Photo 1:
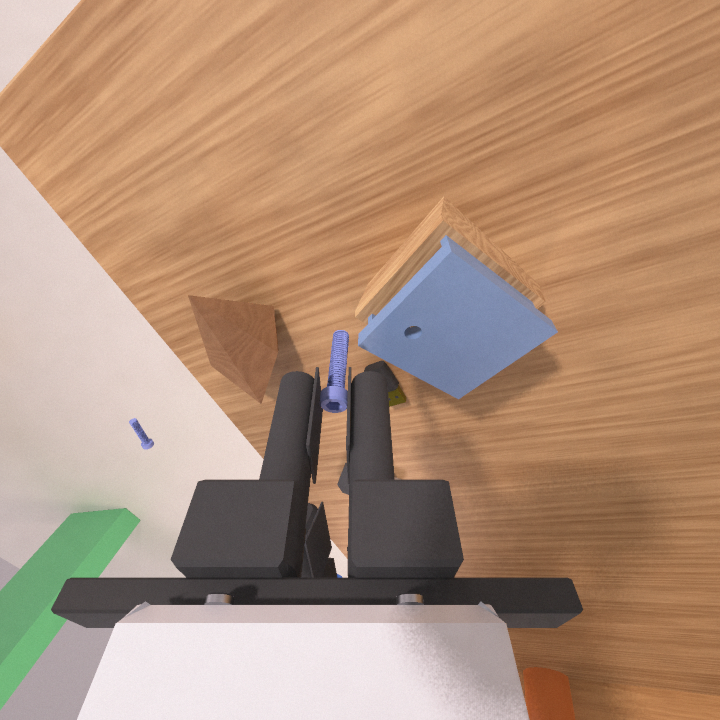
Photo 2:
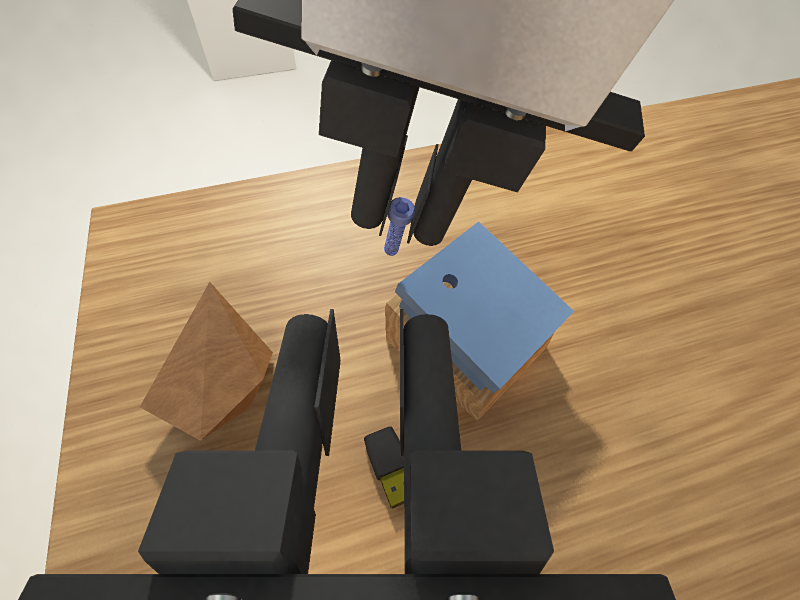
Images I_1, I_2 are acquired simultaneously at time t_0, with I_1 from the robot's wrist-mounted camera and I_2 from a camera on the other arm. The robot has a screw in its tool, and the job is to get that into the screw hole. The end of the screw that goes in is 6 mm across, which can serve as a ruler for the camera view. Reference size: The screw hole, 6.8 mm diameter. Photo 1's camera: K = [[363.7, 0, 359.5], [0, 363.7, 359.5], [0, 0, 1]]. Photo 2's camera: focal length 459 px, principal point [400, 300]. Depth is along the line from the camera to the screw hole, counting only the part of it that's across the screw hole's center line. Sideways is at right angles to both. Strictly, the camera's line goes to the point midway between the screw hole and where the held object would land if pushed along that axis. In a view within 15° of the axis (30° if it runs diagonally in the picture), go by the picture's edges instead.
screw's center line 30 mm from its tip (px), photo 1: [334, 403]
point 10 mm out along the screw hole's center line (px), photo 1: [415, 350]
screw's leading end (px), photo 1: [341, 335]
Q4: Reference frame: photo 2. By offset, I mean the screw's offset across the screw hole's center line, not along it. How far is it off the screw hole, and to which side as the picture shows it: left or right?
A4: 27 mm to the left
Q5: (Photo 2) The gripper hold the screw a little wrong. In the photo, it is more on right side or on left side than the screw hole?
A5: Left side
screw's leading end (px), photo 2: [391, 249]
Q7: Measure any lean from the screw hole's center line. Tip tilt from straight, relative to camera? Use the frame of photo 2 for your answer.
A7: 5° away from the camera.
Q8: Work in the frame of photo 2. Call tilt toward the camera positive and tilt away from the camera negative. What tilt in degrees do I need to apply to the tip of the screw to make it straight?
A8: +5°
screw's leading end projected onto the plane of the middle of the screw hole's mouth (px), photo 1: [342, 324]
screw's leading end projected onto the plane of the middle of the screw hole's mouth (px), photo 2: [388, 257]
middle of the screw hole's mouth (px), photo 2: [450, 281]
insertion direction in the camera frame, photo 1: [0.01, -0.71, 0.70]
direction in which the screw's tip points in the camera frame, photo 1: [0.04, -0.76, 0.64]
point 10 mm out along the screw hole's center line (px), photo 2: [457, 269]
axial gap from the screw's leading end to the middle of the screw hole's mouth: 6 mm
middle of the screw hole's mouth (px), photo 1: [413, 332]
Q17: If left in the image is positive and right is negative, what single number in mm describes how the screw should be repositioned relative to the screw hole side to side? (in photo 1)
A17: -27 mm
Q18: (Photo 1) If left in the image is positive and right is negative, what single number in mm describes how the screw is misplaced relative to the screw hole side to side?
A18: +27 mm
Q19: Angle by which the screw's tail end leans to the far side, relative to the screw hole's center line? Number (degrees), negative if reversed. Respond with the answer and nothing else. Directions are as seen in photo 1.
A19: 4
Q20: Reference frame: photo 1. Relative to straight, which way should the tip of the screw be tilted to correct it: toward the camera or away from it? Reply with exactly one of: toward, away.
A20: away
